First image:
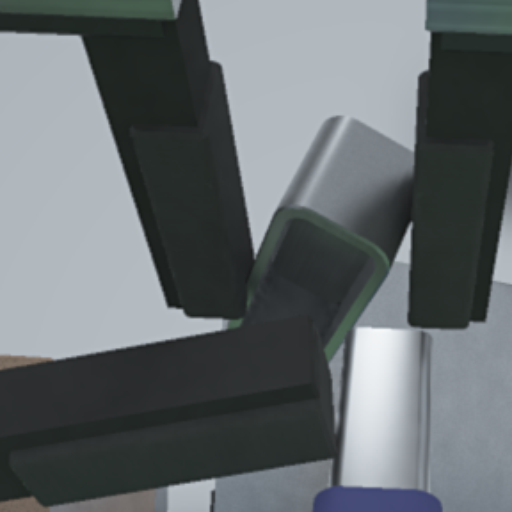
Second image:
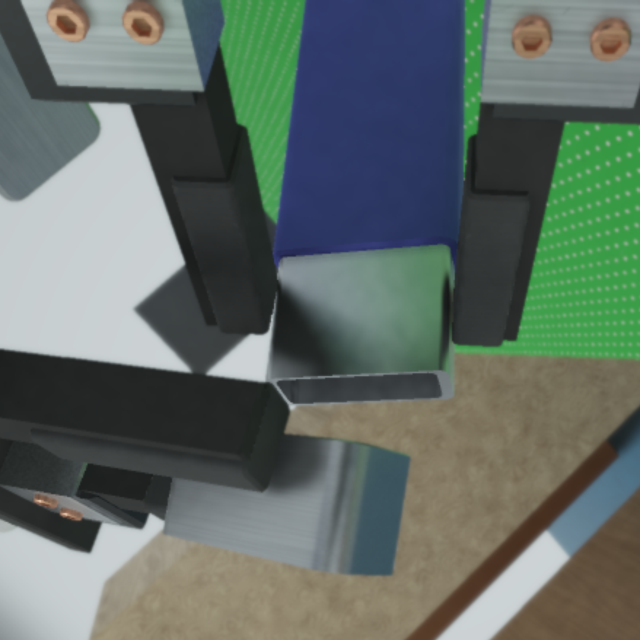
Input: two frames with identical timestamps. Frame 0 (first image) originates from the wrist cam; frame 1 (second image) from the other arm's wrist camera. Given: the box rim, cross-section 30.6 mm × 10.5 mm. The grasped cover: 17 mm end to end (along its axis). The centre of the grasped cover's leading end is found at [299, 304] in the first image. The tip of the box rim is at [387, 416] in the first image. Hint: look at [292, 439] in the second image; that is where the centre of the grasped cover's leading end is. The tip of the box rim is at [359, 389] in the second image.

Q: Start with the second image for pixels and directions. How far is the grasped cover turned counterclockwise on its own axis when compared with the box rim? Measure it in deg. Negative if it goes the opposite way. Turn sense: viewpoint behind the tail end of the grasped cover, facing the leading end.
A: 23
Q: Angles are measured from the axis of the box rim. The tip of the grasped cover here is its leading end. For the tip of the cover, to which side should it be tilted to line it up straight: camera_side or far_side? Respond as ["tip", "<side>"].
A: ["tip", "far_side"]
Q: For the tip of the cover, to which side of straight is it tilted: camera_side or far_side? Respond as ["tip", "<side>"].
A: ["tip", "camera_side"]
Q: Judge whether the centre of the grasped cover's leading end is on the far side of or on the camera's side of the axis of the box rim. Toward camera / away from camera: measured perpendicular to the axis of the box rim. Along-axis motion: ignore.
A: Camera's side
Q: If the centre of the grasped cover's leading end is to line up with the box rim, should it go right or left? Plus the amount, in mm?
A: 10 mm right
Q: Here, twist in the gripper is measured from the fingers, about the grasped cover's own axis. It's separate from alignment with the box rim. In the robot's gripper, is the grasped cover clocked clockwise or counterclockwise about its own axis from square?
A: Counterclockwise
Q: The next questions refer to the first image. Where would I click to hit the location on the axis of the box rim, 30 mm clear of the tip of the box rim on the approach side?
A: [396, 270]
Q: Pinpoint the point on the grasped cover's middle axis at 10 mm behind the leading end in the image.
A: [325, 251]
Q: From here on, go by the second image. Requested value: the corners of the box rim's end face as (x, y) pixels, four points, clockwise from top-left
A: [262, 379], [447, 369], [455, 398], [282, 406]
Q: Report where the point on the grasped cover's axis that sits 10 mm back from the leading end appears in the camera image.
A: [280, 507]
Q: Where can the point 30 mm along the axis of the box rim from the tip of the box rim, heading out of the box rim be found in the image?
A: [347, 566]
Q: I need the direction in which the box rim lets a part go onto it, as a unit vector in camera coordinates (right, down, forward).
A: [0.04, -0.92, 0.39]
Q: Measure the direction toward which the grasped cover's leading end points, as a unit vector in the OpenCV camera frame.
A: [0.16, -0.98, 0.09]
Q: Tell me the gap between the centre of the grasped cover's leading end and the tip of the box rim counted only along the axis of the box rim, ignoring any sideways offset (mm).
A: 14
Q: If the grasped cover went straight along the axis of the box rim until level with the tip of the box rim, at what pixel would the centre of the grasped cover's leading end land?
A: [300, 354]
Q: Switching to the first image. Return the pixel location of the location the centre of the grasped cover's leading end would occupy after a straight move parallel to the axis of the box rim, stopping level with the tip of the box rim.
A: [287, 378]
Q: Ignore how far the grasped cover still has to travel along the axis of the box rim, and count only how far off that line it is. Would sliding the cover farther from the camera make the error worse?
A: No
